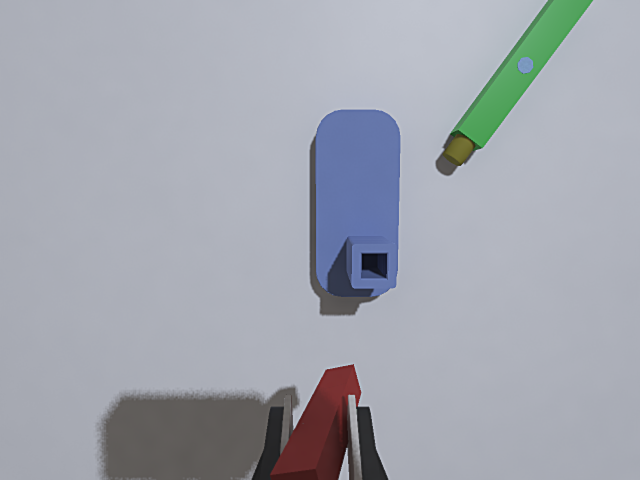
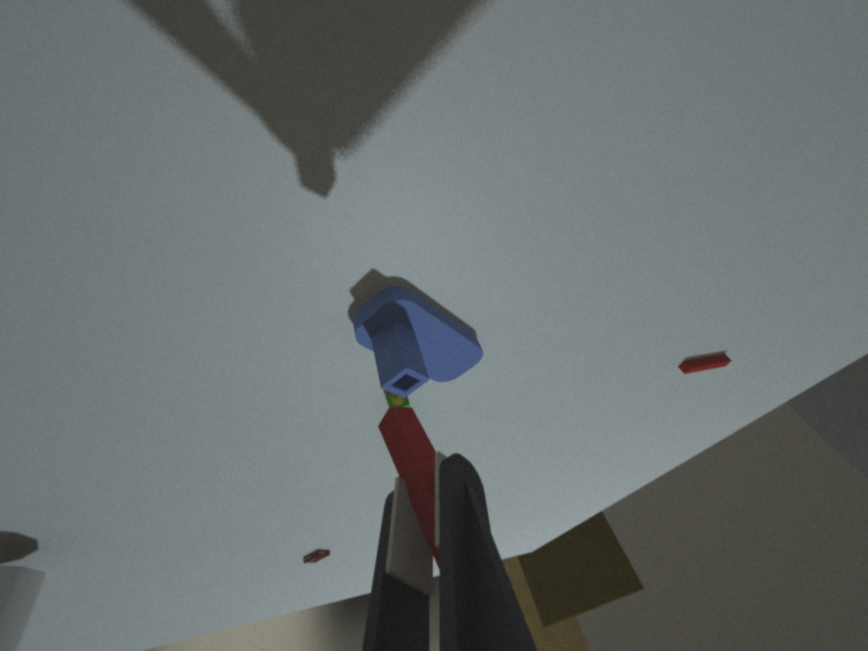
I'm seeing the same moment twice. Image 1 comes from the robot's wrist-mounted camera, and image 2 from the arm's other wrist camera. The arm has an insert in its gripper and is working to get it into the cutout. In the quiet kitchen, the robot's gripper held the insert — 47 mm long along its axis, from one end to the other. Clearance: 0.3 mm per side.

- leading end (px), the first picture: (343, 380)
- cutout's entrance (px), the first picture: (374, 266)
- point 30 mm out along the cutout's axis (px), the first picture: (388, 285)
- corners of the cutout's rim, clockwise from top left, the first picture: (361, 253), (387, 253), (386, 278), (361, 278)
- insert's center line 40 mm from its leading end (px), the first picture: (309, 468)
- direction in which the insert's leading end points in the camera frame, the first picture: [0.21, -0.07, 0.97]
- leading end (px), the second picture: (395, 416)
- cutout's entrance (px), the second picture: (405, 383)
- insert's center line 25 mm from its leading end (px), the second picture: (430, 490)
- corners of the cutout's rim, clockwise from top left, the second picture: (391, 386), (406, 374), (420, 381), (405, 391)
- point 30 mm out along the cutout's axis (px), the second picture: (422, 450)
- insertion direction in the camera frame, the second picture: [-0.26, -0.70, 0.66]
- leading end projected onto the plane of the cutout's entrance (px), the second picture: (379, 343)
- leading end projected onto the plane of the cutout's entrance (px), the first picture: (338, 342)
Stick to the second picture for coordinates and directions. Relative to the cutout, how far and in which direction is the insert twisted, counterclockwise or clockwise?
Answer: It's twisted 16° counterclockwise.
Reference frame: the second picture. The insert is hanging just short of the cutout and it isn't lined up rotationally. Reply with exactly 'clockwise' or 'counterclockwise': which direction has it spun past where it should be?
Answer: counterclockwise
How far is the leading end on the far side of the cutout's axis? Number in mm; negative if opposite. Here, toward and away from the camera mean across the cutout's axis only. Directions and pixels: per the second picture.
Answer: -29.1
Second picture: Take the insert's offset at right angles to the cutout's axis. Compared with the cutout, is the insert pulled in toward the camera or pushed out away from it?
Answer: Pulled in
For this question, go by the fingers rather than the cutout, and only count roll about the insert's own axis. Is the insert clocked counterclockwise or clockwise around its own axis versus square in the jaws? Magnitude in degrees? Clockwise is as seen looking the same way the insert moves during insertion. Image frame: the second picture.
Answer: counterclockwise, 16°
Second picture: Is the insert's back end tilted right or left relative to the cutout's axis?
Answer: right
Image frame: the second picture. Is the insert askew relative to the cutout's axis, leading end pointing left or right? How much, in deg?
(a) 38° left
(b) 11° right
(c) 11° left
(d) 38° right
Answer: c
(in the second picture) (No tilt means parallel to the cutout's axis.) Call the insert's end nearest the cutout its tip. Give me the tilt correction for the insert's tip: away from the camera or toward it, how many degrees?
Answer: Toward the camera, 6°
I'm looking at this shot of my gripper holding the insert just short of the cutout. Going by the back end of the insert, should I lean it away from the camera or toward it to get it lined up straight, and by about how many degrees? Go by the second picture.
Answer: Away from the camera, 6°
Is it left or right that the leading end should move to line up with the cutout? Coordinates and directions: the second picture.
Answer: right
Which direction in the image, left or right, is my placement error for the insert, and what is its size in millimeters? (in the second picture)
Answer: Left, 6.3 mm
